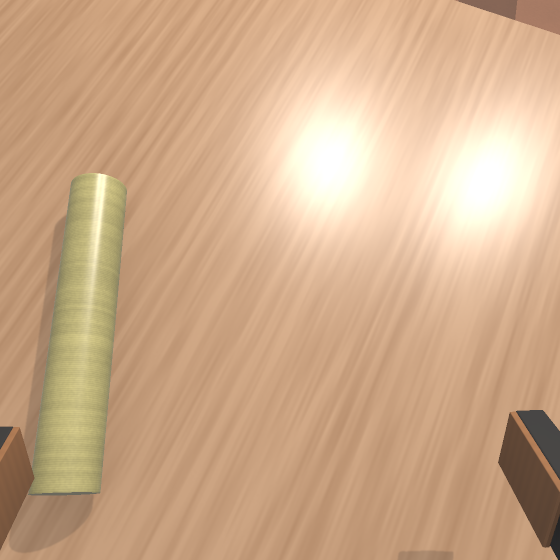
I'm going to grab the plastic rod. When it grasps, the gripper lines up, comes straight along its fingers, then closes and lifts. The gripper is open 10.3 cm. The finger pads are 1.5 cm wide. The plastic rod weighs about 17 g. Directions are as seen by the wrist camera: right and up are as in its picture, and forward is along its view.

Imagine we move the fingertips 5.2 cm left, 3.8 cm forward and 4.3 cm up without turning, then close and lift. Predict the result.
It's held firmly, and lifts cleanly.

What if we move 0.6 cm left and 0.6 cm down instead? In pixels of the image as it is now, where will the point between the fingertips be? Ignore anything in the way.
(242, 471)

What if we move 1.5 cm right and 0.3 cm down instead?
(336, 457)

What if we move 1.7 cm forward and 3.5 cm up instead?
(270, 284)
